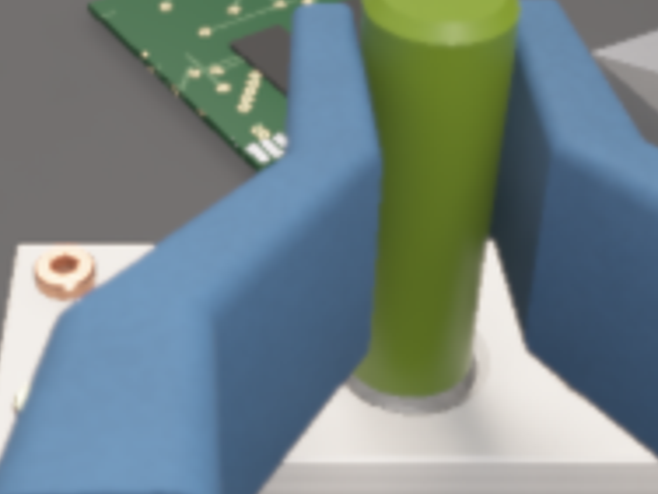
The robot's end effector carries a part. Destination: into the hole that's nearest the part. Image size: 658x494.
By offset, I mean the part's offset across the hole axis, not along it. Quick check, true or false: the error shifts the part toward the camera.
True

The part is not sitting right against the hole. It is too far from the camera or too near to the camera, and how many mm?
Too near to the camera, by 2.2 mm.
